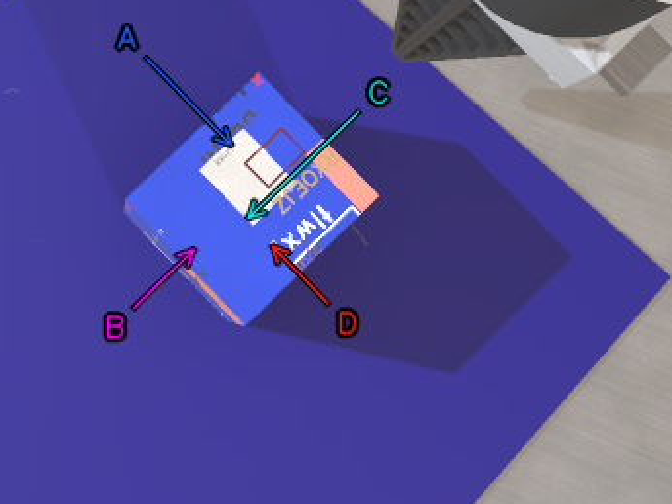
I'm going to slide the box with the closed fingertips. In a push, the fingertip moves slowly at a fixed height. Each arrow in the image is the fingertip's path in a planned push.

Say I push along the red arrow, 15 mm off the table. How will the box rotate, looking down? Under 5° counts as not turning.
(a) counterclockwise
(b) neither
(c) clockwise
b
